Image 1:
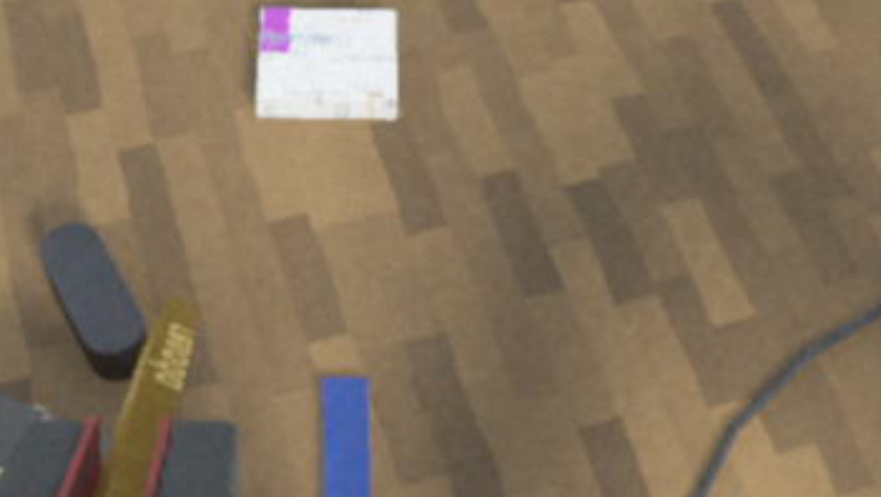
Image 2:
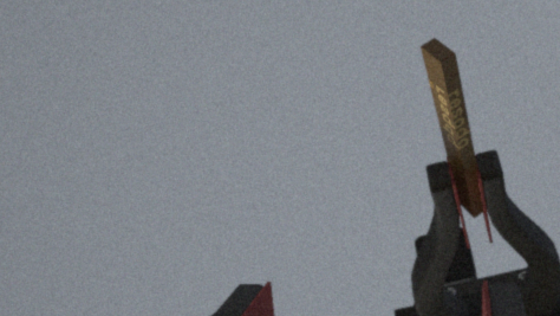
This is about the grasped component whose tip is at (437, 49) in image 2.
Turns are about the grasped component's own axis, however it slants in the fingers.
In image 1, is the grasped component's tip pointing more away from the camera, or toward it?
away
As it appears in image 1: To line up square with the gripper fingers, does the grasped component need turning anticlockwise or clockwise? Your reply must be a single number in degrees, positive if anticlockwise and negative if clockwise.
+28.0
